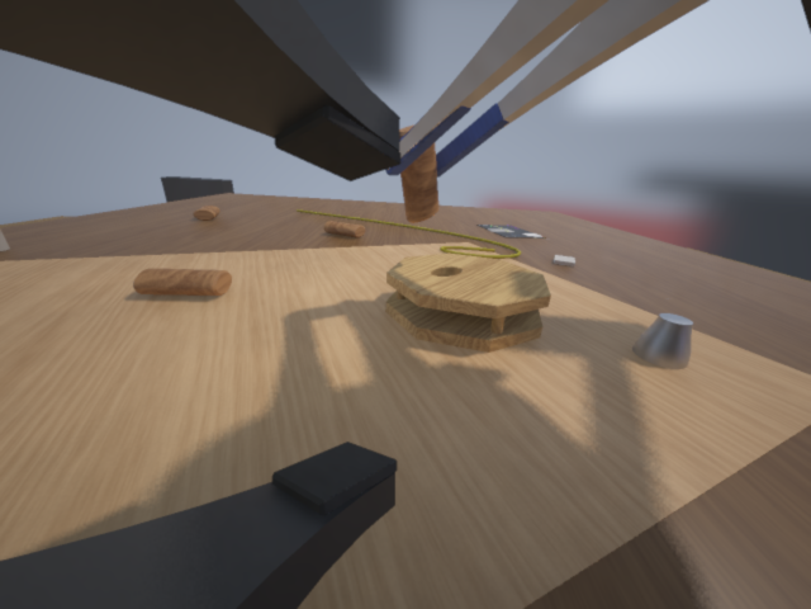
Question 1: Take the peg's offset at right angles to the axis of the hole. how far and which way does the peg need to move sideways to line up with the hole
14.0 mm right

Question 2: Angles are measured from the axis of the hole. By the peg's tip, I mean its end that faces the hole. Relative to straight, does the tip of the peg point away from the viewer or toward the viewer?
away

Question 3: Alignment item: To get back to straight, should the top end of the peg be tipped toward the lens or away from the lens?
The top end should be tipped 15° away from the lens.

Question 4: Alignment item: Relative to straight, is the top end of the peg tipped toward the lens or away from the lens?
The top end is tipped 15° toward the lens.

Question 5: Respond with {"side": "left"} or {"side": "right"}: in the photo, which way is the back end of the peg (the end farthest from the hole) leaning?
{"side": "left"}

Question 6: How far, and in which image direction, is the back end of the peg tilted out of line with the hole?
9° to the left

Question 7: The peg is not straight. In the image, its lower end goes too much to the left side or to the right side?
right

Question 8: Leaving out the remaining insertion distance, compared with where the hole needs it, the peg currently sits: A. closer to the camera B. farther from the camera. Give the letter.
B

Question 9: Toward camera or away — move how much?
8.7 mm toward the camera.

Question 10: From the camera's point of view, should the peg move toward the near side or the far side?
Toward the near side.
